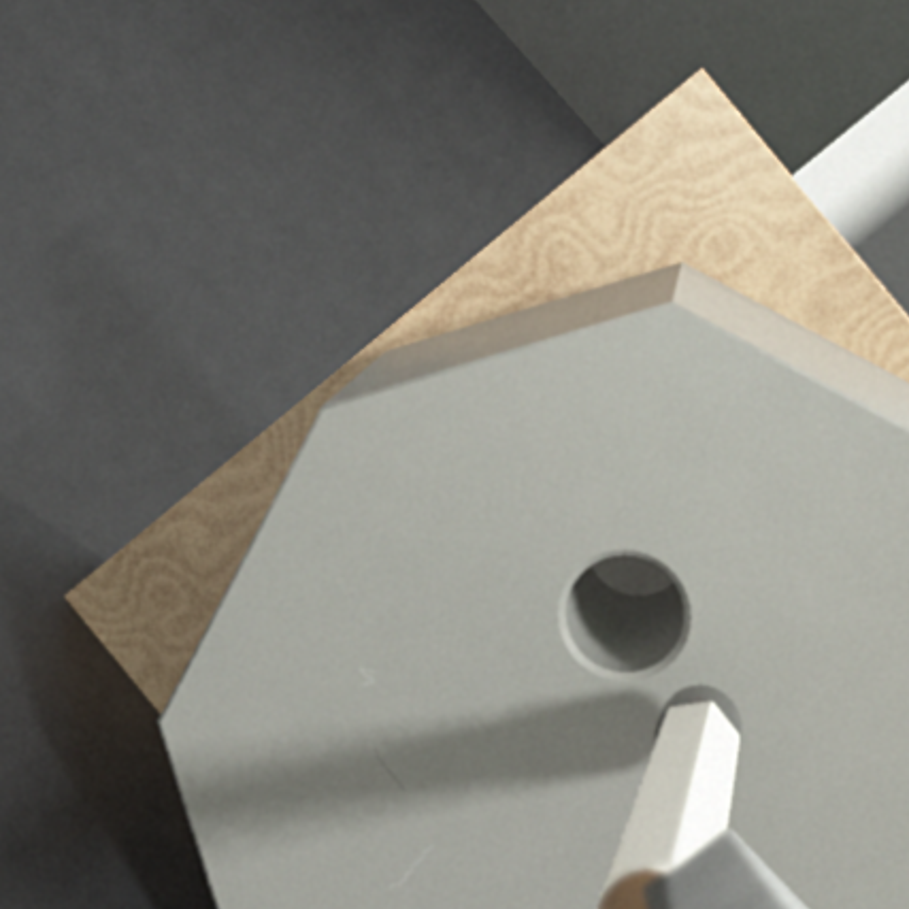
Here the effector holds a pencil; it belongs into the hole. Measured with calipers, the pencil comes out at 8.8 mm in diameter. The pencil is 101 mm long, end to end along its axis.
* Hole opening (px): (624, 615)
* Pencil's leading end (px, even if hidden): (700, 725)
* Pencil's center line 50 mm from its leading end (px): (675, 826)
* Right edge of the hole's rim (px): (684, 623)
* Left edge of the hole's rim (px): (565, 608)
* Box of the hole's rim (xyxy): [565, 556, 684, 674]
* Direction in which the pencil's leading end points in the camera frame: [0.12, 0.09, 0.99]
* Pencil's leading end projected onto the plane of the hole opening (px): (701, 709)
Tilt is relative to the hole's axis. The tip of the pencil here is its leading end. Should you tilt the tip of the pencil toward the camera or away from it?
toward
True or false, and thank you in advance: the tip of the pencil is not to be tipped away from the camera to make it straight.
True
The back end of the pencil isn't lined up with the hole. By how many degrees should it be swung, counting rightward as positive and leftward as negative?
+3°
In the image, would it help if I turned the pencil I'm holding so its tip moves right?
No
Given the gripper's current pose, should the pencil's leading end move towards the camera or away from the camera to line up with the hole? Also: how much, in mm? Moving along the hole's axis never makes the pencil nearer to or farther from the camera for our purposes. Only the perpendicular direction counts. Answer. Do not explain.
Towards, 9 mm
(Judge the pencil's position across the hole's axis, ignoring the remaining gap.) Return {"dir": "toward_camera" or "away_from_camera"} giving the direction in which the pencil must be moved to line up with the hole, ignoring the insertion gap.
{"dir": "toward_camera"}
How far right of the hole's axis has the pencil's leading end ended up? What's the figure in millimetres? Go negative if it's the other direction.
9
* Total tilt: 8°
